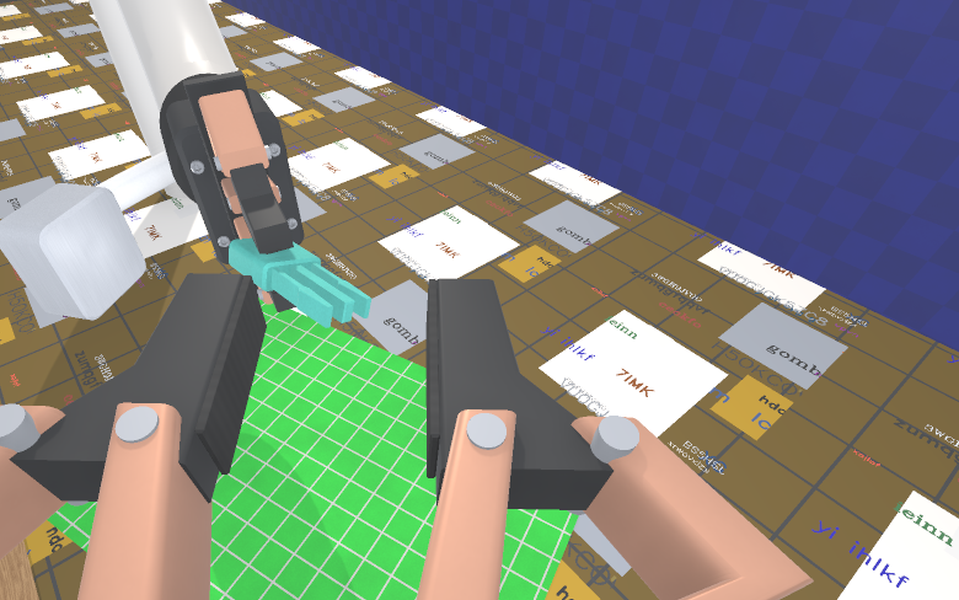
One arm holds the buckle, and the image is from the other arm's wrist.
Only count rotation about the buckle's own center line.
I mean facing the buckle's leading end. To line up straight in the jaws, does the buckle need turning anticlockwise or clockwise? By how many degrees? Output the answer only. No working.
22 deg anticlockwise
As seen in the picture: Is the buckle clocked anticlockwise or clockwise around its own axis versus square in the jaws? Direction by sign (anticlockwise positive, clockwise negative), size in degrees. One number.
-22
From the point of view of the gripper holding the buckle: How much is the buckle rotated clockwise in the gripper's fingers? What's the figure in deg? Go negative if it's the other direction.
-22
